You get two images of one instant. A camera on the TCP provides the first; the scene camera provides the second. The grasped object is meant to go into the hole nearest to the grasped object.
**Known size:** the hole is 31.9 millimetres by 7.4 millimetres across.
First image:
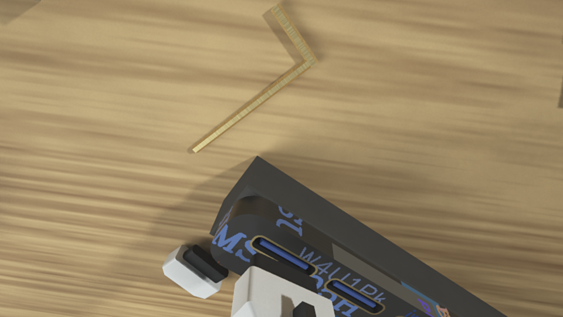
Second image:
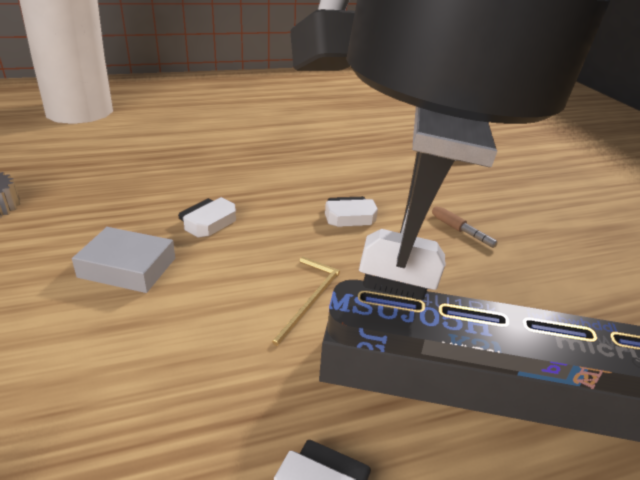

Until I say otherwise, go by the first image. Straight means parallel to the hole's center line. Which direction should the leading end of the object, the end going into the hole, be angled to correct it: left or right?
right
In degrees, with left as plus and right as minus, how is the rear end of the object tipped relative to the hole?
-6°
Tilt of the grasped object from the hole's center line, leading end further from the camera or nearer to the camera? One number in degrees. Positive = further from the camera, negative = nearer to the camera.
0
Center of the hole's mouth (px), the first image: [284, 257]
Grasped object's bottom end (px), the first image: [283, 270]
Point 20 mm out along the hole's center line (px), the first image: [281, 298]
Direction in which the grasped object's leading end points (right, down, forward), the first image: [-0.04, -0.47, 0.88]
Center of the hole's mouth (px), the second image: [391, 301]
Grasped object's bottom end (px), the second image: [393, 290]
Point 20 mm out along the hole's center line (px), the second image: [396, 270]
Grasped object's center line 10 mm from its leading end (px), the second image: [398, 274]
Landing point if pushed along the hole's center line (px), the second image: [391, 301]
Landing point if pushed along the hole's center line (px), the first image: [284, 257]
